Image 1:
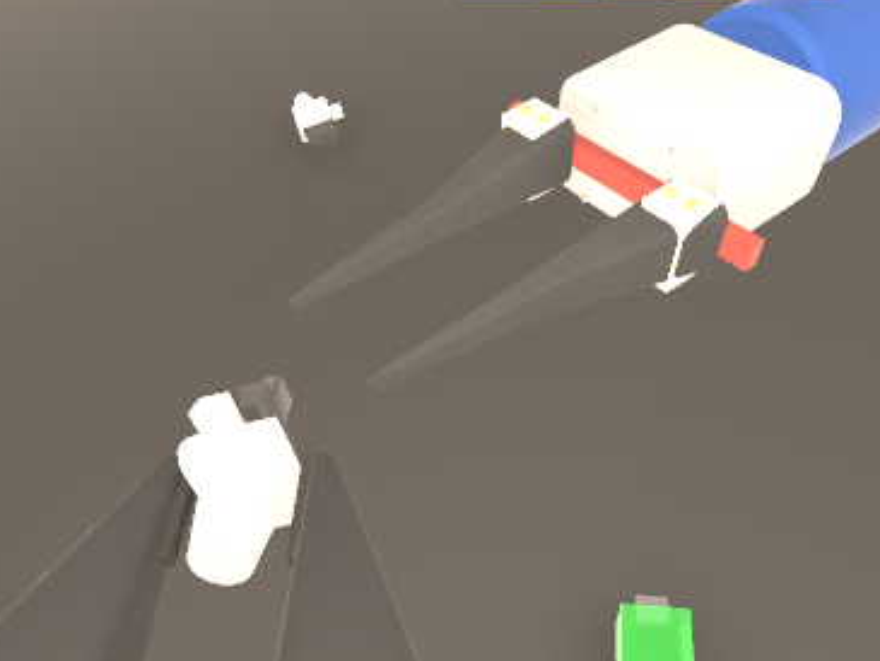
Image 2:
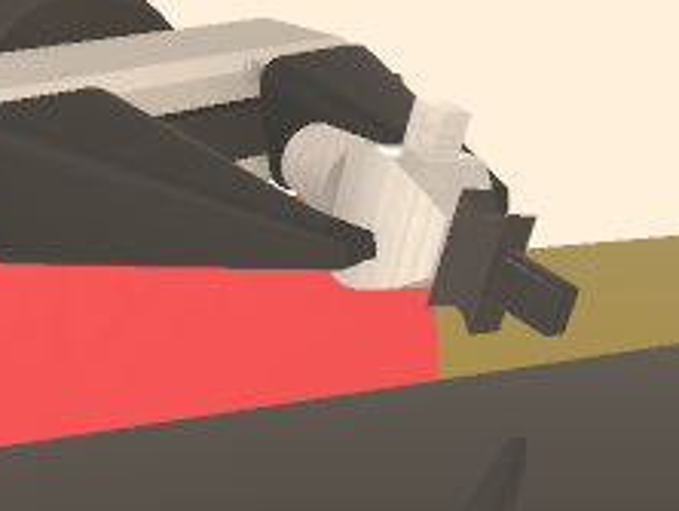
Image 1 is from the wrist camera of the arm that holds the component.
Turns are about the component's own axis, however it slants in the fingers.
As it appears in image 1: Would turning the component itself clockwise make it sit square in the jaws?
Yes
